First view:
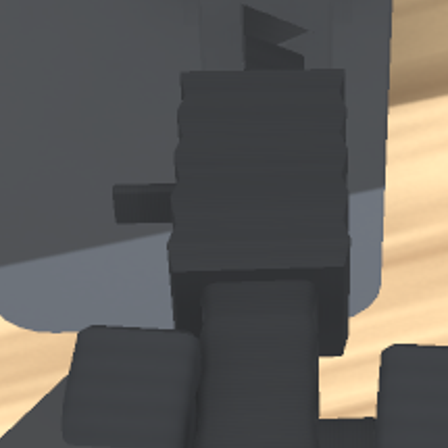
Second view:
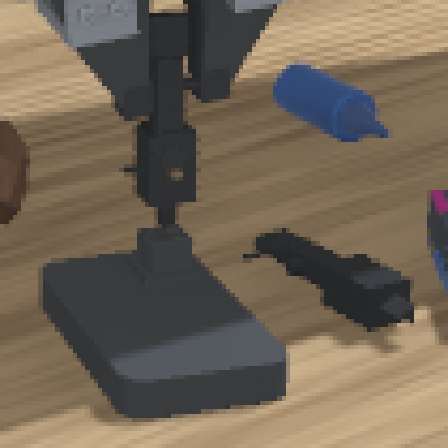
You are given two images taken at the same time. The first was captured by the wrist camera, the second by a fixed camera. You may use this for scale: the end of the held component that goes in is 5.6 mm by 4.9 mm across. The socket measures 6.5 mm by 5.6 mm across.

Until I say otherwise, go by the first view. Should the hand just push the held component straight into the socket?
Yes. It's lined up and straight, so push it straight in.
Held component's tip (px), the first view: [265, 55]
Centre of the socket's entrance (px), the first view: [266, 33]
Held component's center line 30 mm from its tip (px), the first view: [259, 356]
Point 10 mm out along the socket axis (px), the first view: [264, 119]
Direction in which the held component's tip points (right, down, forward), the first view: [-0.09, -0.63, 0.77]
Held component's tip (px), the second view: [164, 223]
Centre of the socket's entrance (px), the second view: [164, 233]
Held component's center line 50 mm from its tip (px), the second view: [166, 37]
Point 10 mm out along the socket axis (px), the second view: [165, 197]
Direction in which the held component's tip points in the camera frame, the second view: [0.05, 0.94, 0.33]
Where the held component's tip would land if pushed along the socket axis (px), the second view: [164, 233]
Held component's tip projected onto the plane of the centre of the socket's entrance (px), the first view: [266, 33]

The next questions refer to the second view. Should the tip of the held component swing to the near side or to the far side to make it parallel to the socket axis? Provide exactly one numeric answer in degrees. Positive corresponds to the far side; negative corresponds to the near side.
0
